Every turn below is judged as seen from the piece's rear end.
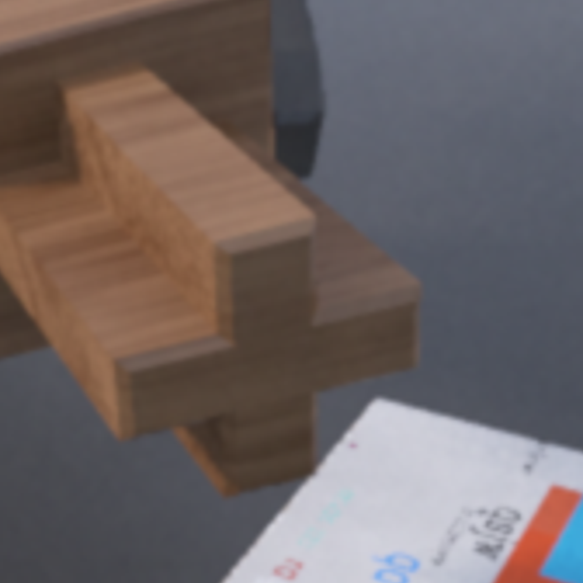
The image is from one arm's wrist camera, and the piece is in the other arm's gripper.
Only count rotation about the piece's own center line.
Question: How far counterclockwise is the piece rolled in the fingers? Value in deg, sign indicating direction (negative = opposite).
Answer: -8
